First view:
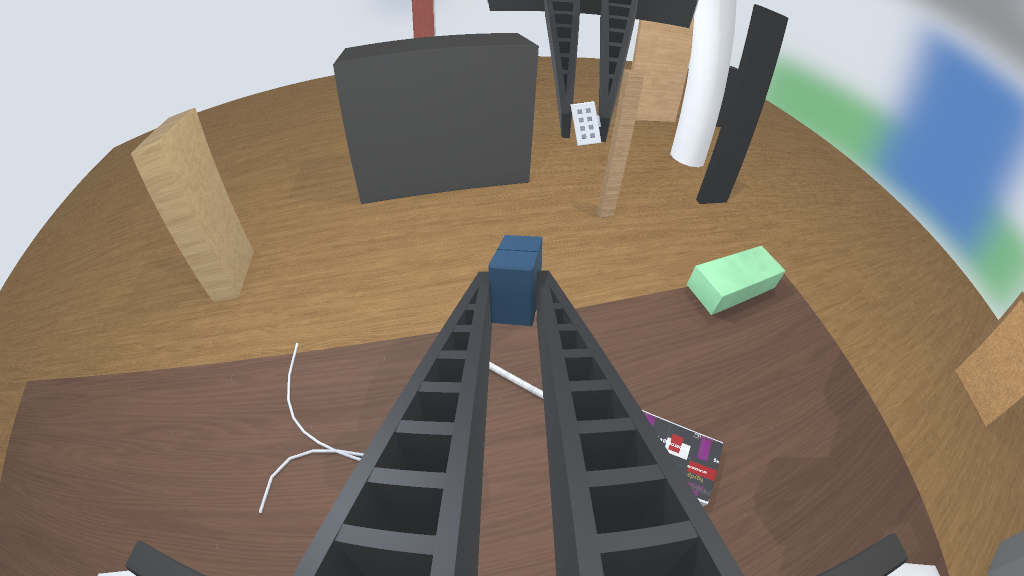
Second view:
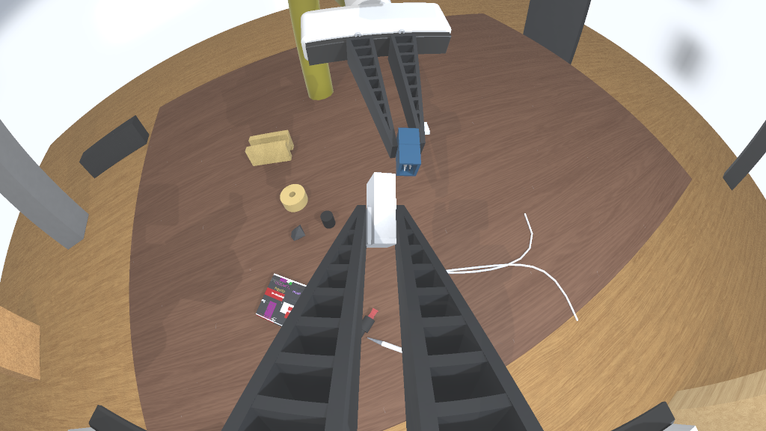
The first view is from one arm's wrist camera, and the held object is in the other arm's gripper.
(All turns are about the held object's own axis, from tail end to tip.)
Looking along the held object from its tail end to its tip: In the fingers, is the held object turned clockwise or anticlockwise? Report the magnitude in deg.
Clockwise, 14°
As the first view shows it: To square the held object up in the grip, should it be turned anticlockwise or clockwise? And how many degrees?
Clockwise, 14°
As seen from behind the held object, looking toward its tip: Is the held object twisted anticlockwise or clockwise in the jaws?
Clockwise
